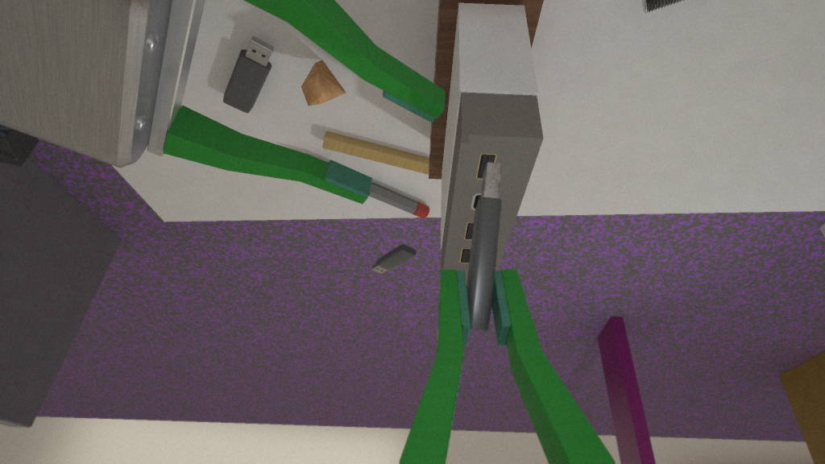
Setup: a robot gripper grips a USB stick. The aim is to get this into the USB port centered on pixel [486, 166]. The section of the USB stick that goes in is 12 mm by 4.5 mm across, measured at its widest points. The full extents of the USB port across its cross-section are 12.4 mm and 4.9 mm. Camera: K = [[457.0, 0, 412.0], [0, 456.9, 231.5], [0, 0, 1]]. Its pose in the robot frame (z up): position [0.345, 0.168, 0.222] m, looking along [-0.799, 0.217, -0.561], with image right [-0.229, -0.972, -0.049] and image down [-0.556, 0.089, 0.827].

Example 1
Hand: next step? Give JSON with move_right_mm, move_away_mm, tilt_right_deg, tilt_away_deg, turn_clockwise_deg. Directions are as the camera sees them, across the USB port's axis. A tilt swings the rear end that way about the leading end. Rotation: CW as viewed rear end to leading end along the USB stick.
{"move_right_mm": -2.0, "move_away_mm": 8.1, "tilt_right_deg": 9, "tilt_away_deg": -22, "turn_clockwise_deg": 1}
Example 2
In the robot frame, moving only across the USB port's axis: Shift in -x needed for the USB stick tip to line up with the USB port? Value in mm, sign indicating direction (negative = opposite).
7.9
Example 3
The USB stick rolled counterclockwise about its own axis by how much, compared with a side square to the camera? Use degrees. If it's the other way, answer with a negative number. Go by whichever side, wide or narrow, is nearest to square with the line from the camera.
-5.2
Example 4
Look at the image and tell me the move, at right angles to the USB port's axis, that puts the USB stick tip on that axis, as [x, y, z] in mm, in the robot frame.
[-7.9, 2.4, 0.0]
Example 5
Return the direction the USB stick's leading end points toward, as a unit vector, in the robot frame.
[0.37, -0.18, -0.91]
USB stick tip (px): (492, 168)
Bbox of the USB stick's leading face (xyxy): [483, 161, 501, 175]
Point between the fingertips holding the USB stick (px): (477, 280)
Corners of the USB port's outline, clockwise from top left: (481, 154), (496, 154), (490, 178), (476, 178)
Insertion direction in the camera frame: [0.05, -0.83, 0.56]
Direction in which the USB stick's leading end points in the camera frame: [0.13, -0.97, 0.18]
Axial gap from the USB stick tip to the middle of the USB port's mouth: 8.3 mm
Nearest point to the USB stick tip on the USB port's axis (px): (487, 185)
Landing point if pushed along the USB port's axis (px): (490, 150)
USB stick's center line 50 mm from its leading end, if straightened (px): (501, 311)
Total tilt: 24.1°
